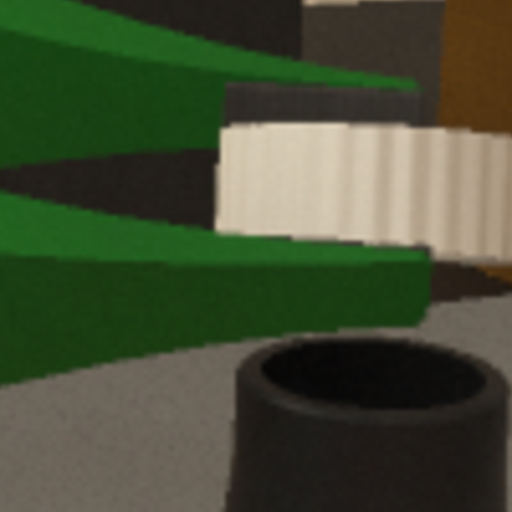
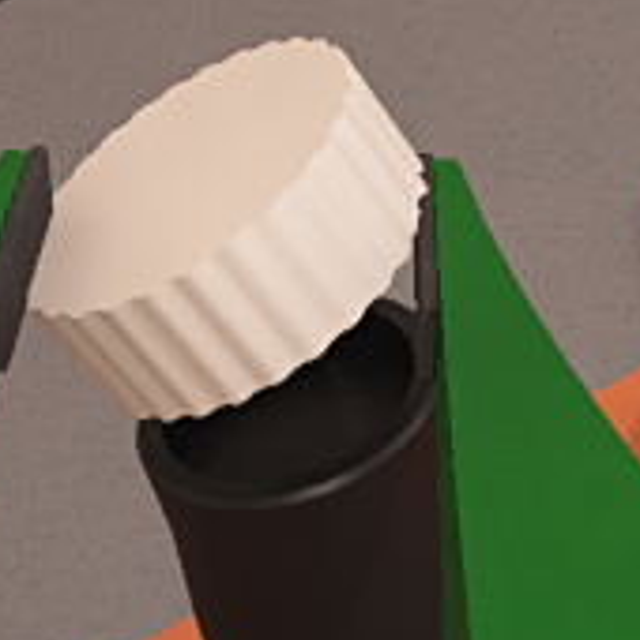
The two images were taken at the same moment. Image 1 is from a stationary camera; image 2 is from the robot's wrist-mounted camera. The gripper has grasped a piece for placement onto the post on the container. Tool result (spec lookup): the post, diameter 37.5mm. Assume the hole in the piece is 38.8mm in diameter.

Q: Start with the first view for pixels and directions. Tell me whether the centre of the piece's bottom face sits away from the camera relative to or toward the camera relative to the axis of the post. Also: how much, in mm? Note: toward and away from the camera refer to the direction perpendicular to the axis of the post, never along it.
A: toward, 2.3 mm
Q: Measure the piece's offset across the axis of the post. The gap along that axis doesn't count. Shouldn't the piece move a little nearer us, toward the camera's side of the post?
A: No
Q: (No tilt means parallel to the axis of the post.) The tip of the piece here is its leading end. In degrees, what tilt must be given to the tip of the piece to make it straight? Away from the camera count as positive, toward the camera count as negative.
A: +17°
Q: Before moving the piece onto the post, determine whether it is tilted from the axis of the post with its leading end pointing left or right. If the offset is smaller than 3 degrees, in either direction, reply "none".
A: none
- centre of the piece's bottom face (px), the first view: [374, 254]
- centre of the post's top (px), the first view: [373, 373]
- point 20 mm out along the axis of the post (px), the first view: [380, 232]
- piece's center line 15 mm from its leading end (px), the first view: [378, 143]
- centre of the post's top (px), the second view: [286, 387]
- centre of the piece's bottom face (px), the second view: [262, 271]
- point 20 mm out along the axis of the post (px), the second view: [236, 252]
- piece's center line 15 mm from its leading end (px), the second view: [184, 175]
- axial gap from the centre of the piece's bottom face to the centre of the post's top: 17.4 mm
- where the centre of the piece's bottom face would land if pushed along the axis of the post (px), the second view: [304, 388]
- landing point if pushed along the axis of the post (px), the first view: [367, 378]
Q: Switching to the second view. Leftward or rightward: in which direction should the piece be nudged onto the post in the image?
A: Leftward
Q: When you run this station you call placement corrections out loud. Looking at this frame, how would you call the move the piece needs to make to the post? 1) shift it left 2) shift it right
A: 1
